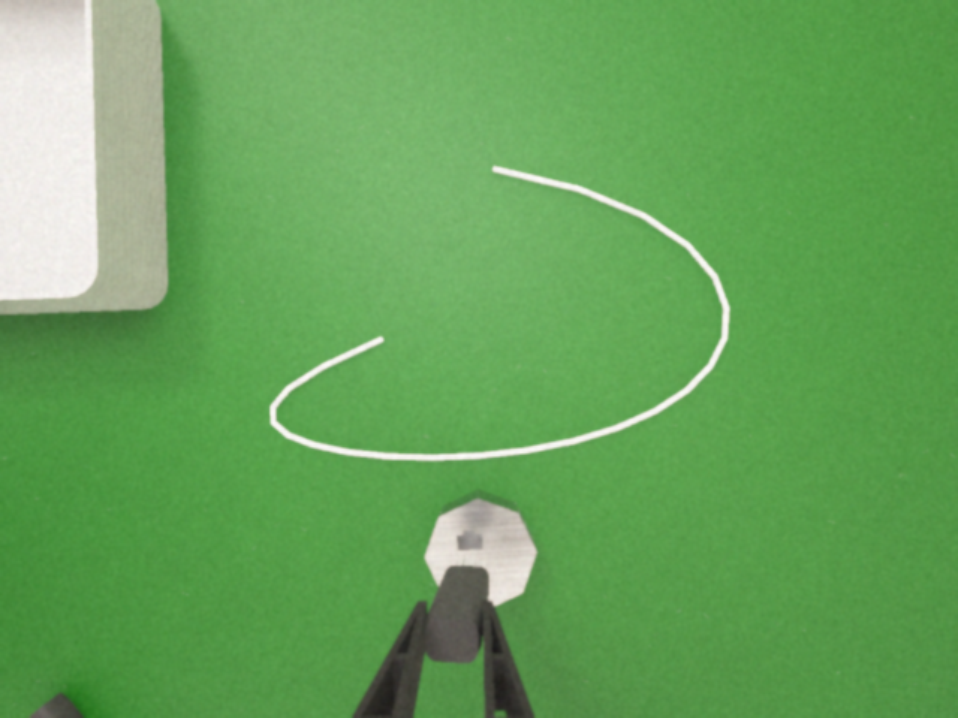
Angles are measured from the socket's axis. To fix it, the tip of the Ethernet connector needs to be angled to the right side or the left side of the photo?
It needs to be angled to the left side.

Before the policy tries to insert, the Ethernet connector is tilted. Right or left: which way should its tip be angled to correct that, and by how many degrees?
Left, 4 degrees

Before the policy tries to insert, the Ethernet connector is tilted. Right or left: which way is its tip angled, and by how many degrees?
Right, 4 degrees

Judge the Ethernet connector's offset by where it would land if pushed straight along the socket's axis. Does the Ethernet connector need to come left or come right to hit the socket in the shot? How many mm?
Left, 1.5 mm

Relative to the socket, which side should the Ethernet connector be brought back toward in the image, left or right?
Left

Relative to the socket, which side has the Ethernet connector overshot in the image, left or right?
Right

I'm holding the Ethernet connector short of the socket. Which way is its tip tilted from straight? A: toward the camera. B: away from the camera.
B
